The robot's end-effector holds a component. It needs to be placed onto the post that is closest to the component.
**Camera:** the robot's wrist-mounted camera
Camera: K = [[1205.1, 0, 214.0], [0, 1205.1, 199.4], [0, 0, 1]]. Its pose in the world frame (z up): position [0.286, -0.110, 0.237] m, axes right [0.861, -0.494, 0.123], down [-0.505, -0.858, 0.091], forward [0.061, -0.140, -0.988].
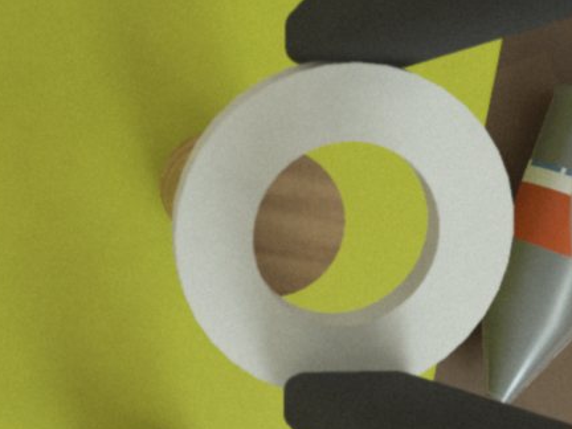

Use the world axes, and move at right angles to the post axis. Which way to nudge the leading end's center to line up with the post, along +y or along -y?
+y
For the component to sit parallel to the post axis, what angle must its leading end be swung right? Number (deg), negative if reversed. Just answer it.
0
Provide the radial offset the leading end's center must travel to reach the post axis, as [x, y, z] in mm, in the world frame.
[-6.9, 3.8, 0.0]
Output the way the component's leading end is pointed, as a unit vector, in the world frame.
[0.07, 0.13, -0.99]
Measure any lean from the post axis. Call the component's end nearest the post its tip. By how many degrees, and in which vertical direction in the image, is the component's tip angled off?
8° up
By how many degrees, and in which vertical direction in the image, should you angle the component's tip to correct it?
8° down
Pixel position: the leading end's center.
(337, 224)
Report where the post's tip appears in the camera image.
(270, 222)
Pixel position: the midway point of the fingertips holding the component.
(346, 219)
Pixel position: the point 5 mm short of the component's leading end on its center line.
(347, 235)
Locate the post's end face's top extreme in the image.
(271, 146)
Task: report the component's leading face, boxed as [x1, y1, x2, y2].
[171, 58, 497, 381]
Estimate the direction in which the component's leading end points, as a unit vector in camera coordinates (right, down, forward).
[-0.13, -0.23, 0.96]
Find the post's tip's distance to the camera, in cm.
15.9 cm
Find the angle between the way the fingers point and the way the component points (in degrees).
16
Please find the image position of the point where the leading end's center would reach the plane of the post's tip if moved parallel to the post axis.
(329, 220)
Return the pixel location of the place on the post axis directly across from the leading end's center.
(277, 226)
